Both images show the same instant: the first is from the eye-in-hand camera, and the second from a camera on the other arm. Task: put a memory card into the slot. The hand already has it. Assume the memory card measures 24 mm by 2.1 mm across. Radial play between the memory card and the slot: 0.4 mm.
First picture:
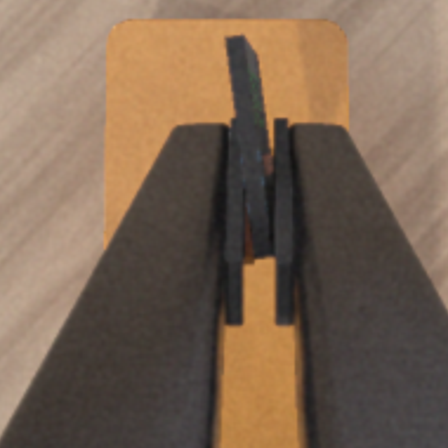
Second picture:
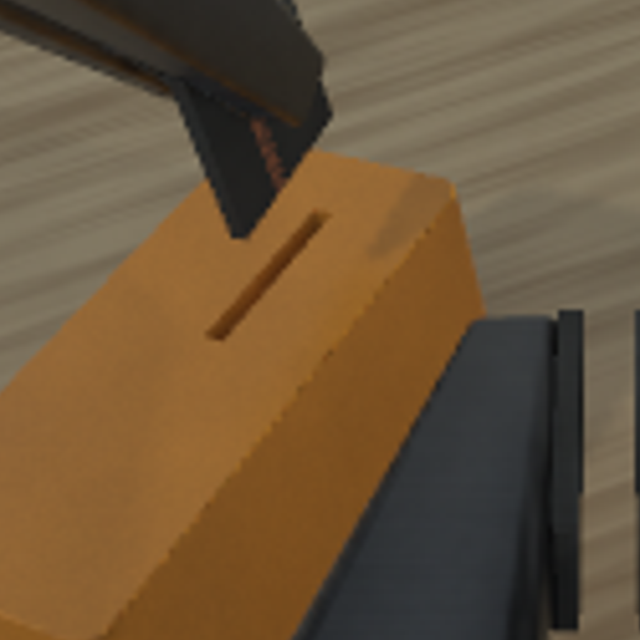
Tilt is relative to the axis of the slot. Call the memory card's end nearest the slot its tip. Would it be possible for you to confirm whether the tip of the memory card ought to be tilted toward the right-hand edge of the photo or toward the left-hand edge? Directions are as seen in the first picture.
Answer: It ought to be tilted toward the left-hand edge.
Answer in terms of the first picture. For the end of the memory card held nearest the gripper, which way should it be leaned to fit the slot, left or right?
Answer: right
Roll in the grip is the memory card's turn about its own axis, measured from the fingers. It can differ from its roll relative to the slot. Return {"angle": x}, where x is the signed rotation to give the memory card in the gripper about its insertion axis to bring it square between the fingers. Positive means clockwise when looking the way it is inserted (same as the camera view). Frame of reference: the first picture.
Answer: {"angle": 8}
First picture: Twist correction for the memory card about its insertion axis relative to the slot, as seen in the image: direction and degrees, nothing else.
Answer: clockwise 8°
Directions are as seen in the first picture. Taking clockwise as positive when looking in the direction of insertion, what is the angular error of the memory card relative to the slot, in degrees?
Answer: -8°
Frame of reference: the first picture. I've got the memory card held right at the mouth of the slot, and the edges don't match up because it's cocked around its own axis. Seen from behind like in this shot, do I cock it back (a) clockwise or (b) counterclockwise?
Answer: a
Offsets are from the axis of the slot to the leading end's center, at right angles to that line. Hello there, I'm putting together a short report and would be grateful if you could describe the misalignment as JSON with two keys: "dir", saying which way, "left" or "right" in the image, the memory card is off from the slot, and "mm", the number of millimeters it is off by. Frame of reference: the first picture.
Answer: {"dir": "right", "mm": 2.6}
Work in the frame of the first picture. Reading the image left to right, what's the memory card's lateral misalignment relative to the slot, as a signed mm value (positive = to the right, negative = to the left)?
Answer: +2.6 mm
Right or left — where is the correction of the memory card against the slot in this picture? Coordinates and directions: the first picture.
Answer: Left
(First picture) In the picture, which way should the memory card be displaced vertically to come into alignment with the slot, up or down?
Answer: Down
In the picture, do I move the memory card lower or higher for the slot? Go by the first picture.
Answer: Move it lower in the picture.
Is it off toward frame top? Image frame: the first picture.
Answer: Yes
